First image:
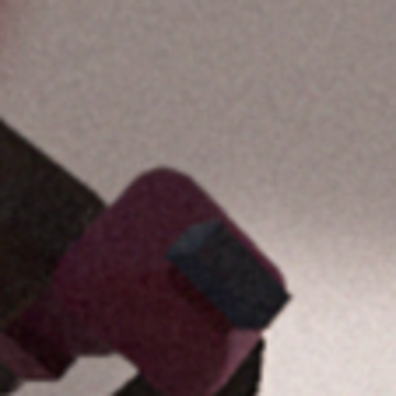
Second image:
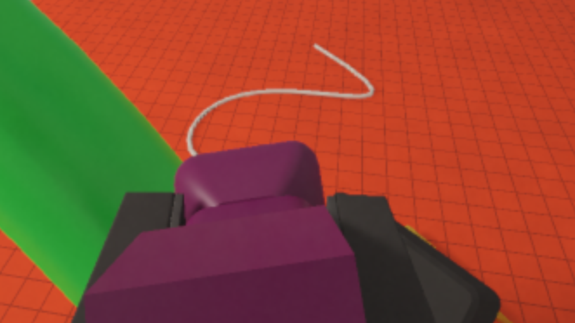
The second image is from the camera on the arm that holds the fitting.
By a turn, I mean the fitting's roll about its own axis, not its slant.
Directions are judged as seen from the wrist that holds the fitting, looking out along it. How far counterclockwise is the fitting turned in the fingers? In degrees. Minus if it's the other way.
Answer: +9
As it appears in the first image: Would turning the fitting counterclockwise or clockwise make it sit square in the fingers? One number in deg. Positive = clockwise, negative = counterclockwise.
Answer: -9
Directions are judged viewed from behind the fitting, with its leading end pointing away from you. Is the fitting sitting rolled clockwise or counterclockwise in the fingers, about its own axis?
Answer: counterclockwise
